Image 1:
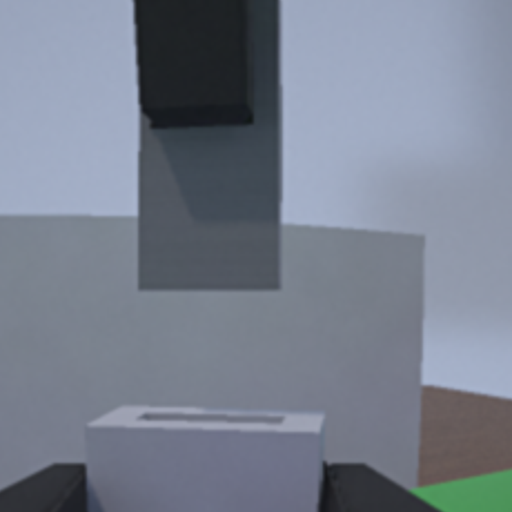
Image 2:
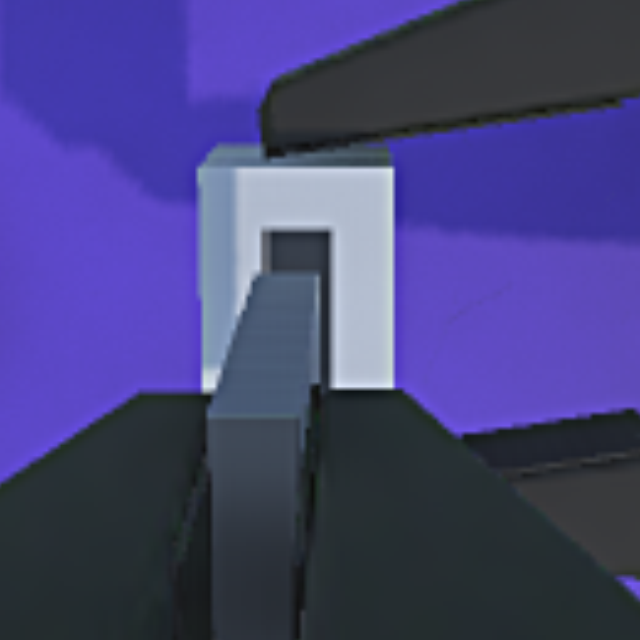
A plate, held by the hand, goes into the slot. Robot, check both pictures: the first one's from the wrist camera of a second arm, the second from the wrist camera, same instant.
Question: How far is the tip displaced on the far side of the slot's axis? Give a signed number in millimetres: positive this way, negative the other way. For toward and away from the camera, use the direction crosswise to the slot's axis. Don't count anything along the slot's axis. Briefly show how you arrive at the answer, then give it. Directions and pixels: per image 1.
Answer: Image 1: tip at [210, 290], slot at [210, 417]
Image 2: tip at [288, 392], slot at [297, 342]
Let g be the gap along the axis, d the offset away from image 1's camera, and s the offset to the right in image 1
s ≈ 0.0 mm
In image 1 it looks 21.2 mm out along the axis: 0.99 g + 0.17 d = 21.2
In image 2 it looks 0.0 mm across the axis (right is positive): -0.93 d - 0.36 s = 0.0
Solving: g = 21.4 mm, d = 0.0 mm
Answer: 0.0
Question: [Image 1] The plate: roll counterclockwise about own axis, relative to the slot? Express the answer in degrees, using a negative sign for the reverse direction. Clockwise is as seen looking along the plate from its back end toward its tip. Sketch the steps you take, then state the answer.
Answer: Across its tip, its midline runs from [143, 290] to [279, 290]
Matched to the slot, that would run from [143, 290] to [279, 290]
So it's rolled about 0°
Answer: 0
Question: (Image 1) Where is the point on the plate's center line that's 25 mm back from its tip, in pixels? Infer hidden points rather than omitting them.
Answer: [210, 142]
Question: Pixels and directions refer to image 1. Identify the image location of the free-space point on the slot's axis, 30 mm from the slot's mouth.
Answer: [210, 239]
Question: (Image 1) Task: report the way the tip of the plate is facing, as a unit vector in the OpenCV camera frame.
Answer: [0.00, 0.98, 0.19]
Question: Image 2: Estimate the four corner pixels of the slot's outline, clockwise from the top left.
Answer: [259, 228], [331, 228], [333, 453], [263, 453]
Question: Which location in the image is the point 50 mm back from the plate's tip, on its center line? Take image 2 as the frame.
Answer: [257, 580]
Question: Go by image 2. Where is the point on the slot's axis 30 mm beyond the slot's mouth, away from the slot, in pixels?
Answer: [284, 415]
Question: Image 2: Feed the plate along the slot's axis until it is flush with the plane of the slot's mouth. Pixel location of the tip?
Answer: [297, 342]
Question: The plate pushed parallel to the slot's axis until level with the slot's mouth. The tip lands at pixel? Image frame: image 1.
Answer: [210, 417]
